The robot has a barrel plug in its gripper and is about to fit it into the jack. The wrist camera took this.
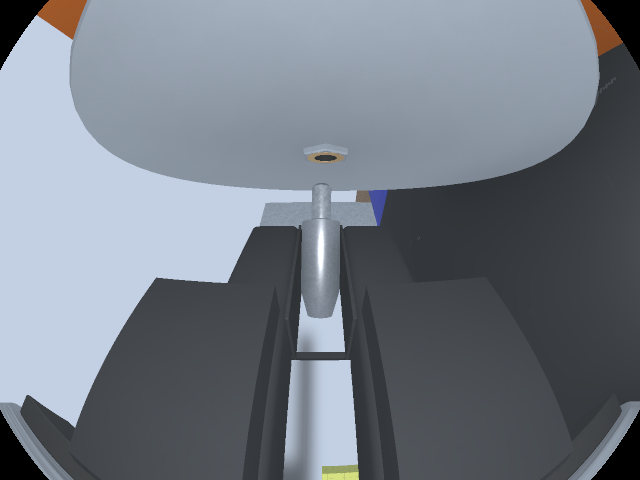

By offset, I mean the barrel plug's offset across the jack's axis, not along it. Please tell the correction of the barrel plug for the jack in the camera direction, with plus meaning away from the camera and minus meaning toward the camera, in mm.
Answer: -6 mm

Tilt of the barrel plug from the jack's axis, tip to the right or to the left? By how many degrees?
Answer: Right, 1°

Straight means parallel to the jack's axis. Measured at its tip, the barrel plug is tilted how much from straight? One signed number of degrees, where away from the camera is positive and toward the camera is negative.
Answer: +9°

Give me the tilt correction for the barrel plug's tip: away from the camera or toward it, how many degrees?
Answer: Toward the camera, 9°

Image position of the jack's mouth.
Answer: (325, 158)

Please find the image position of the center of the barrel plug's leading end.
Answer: (321, 185)

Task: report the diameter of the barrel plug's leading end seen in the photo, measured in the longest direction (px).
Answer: 13 px

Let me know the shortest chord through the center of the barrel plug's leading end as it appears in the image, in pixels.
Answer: 4 px

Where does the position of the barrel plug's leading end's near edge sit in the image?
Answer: (321, 182)

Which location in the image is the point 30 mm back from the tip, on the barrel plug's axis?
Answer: (320, 291)

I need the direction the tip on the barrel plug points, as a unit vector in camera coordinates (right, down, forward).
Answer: [0.01, -1.00, 0.09]

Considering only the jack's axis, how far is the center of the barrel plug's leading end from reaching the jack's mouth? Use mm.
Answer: 6 mm

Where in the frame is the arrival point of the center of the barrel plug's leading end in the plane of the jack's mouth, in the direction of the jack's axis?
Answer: (321, 164)

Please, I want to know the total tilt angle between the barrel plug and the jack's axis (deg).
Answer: 9°
